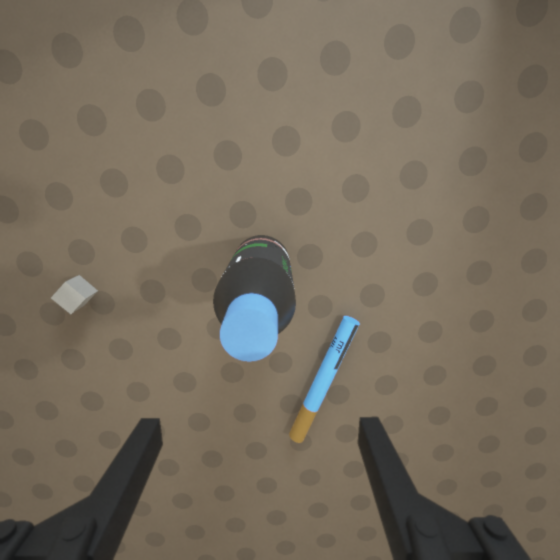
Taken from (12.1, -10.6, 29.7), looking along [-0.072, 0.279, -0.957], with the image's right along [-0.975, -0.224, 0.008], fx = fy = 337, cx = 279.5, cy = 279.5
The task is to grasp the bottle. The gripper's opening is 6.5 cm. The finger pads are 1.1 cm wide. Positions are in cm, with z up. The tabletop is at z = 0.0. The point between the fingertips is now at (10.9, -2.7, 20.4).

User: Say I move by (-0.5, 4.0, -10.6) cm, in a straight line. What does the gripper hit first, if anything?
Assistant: Nothing

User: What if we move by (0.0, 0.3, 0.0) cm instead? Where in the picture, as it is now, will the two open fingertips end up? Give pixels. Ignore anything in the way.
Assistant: (160, 440) and (355, 439)

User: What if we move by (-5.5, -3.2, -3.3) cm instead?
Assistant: (331, 334) and (489, 334)

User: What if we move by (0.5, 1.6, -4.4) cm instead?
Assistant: (177, 389) and (316, 388)

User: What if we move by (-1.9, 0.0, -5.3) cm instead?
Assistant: (236, 360) and (370, 359)
